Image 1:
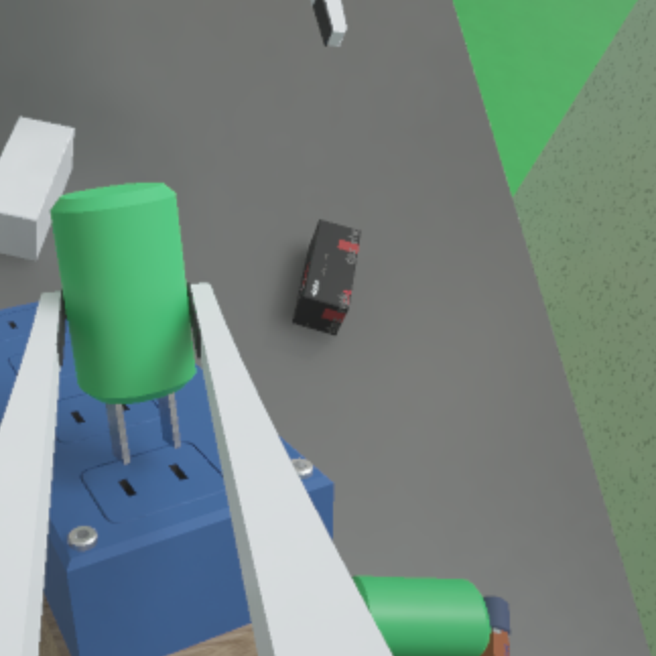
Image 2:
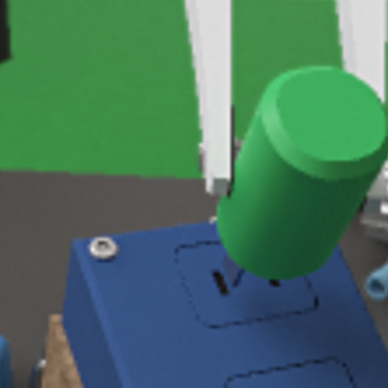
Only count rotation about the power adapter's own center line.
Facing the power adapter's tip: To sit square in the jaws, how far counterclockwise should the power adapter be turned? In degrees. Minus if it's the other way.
23
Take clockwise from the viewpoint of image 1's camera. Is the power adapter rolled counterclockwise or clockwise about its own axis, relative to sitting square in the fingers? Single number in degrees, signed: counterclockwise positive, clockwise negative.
23
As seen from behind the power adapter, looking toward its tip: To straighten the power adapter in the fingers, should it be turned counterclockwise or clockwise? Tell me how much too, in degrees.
Clockwise, 23 deg
